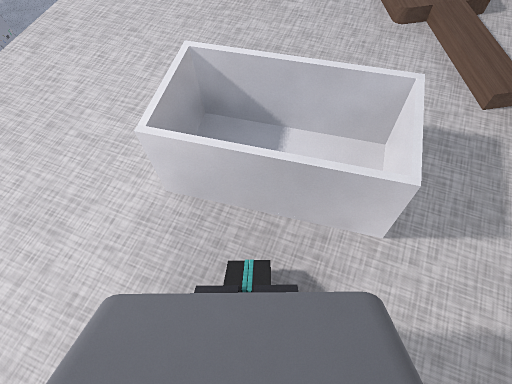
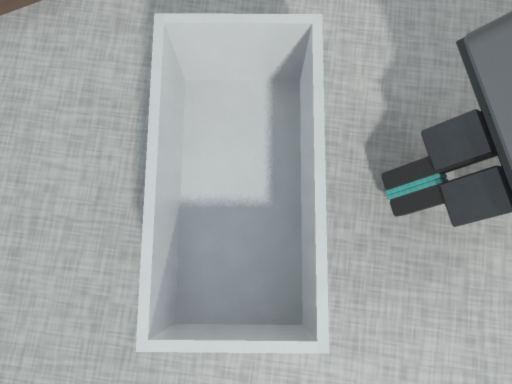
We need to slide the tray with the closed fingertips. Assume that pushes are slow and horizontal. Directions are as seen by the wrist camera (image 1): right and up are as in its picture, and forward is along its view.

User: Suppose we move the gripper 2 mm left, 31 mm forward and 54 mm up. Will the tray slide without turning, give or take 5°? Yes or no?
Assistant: No
